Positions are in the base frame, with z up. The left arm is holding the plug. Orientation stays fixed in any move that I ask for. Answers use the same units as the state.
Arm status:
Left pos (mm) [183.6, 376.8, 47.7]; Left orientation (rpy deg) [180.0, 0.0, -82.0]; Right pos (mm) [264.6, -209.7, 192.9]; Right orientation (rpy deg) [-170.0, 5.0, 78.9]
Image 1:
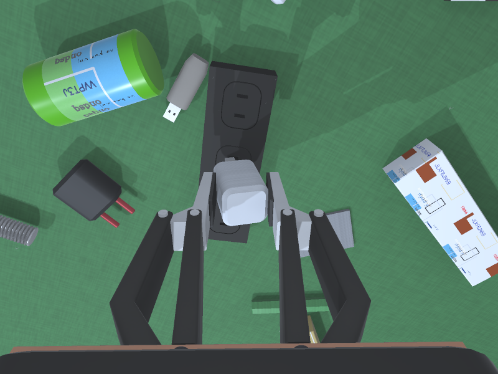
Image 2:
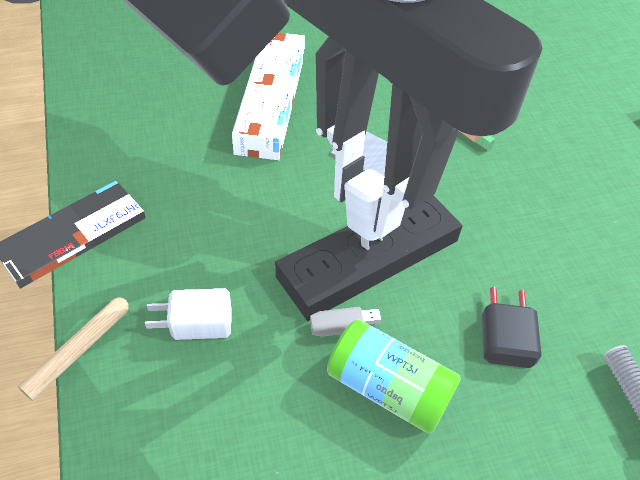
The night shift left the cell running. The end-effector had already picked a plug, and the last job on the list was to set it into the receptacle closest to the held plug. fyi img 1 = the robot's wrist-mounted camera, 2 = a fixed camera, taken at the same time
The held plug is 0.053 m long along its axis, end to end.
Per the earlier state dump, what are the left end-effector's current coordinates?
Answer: [183.6, 376.8, 47.7]
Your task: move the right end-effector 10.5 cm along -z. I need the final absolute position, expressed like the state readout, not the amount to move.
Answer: [264.6, -209.7, 87.9]
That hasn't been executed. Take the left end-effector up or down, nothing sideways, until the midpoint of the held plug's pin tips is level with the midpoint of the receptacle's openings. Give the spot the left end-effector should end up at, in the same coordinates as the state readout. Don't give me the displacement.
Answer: [183.6, 376.8, 46.8]
